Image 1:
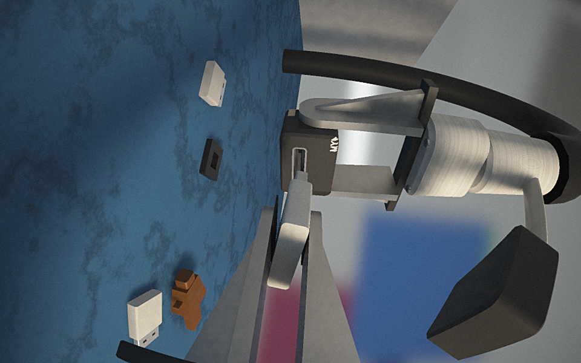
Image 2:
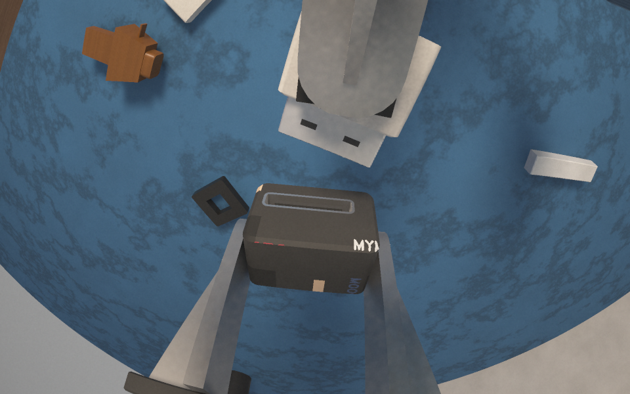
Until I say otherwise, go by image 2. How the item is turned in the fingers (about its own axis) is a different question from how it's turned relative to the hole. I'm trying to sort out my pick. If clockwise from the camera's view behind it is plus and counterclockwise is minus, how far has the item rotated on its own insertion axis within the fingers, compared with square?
7°
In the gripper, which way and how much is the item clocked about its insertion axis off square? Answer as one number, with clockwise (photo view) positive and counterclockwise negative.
7°
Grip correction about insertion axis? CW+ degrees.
-7°
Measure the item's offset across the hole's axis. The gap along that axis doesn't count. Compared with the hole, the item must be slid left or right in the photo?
Left
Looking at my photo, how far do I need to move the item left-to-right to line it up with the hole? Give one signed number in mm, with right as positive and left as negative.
-3.5 mm
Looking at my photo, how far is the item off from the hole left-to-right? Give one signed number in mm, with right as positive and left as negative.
+3.5 mm
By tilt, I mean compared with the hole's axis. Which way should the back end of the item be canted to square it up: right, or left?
It should be canted left.
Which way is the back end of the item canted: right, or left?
It's canted right.
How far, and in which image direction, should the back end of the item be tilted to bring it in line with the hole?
13° to the left
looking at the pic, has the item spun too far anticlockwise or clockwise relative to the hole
clockwise
